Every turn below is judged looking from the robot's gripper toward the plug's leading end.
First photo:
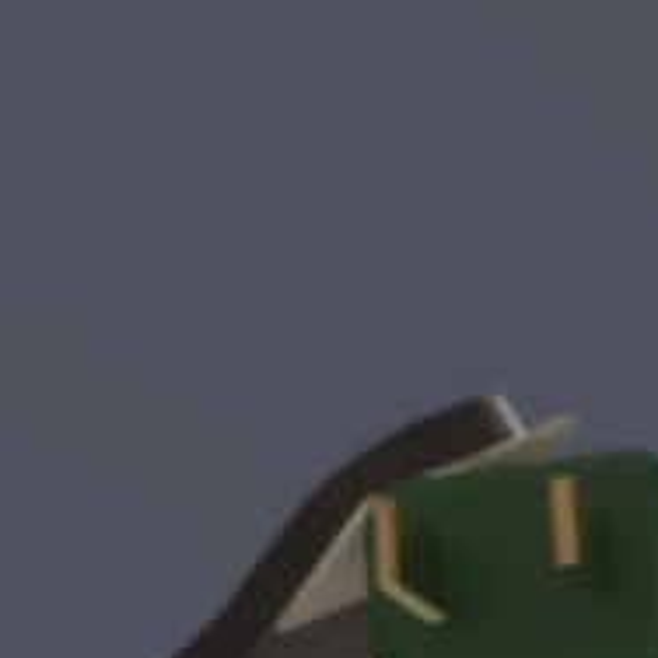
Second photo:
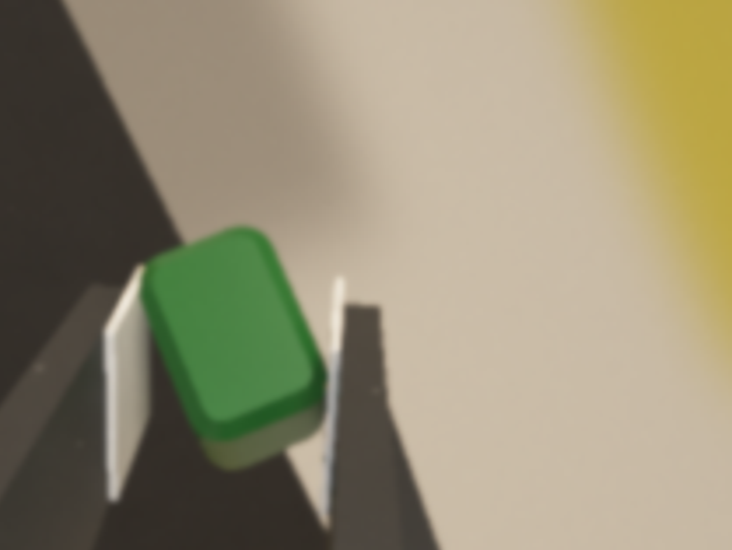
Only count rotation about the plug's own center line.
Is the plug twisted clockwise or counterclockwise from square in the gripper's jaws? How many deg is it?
27° counterclockwise
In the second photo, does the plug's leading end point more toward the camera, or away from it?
away
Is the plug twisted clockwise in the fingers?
no
